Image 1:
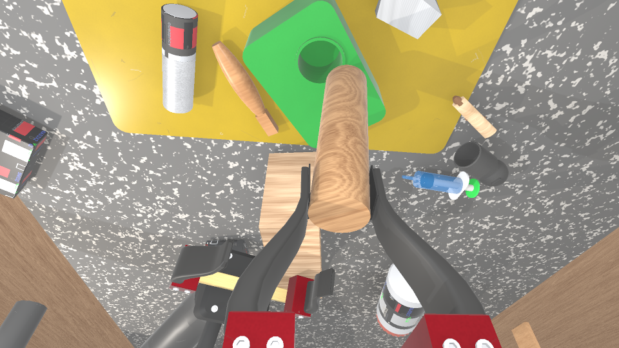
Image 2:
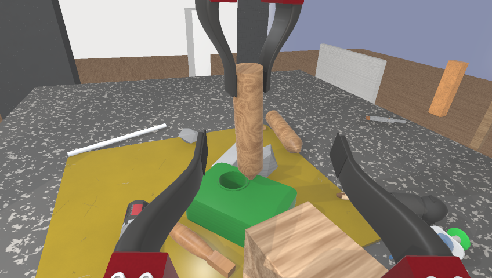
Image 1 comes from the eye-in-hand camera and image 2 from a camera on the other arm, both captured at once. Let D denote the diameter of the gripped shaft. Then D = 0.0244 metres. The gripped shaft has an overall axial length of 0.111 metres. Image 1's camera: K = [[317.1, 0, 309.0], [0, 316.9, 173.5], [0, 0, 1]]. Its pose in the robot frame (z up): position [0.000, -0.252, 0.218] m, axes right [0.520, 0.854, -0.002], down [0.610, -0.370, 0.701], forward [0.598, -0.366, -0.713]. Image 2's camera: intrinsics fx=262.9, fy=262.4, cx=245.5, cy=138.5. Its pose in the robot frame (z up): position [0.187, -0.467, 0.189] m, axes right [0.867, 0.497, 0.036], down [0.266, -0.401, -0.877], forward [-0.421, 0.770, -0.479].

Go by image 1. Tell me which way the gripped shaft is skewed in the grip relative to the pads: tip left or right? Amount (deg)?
Right, 6°

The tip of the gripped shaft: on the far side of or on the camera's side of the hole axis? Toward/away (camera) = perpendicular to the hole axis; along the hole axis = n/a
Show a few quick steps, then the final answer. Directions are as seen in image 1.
Image 1: tip at [346, 71], hole at [320, 62]
Image 2: tip at [250, 177], hole at [233, 179]
Let g be the gap along the axis, d the offset away from image 1's camera, and s the offset to the right in image 1
s ≈ 15.8 mm
In image 1 it looks 6.0 mm out along the axis: 0.43 g + 0.9 d - 0.08 s = 6.0
In image 2 it looks 2.2 mm out along the axis: 0.79 g - 0.49 d + 0.36 s = 2.2
Solving: g = 0.5 mm, d = 7.9 mm
=> Far side

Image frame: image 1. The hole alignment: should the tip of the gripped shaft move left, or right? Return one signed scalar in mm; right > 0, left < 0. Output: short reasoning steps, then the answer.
Tip at [346, 71], hole at [320, 62]
Gap along the axis ≈ 0.5 mm
Pushed straight in, it lands at [346, 70]
Its miss has a component of 25.6 px right
Scale that way ≈ 1.62 px/mm
Offset = 25.6 / 1.62 = 15.8 mm
=> -15.8

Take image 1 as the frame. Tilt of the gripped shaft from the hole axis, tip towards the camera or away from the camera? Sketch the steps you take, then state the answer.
If it were straight, the gripped shaft would be seen about 27° from end-on
It's seen about 29° from end-on
Its tail end leans 29 - 27 = 2° away from the camera, so its tip points towards the camera
=> Towards
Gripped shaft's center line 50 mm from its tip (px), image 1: [344, 120]
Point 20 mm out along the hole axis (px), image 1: [320, 78]
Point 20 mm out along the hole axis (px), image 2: [233, 162]
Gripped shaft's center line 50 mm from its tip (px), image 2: [249, 135]
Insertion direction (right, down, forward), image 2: [-0.04, 0.88, 0.48]
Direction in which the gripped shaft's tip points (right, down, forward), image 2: [0.03, 0.83, 0.56]
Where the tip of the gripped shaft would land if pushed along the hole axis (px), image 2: [250, 178]

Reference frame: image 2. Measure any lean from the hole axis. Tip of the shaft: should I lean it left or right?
Left.

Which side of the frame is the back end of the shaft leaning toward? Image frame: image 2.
Left
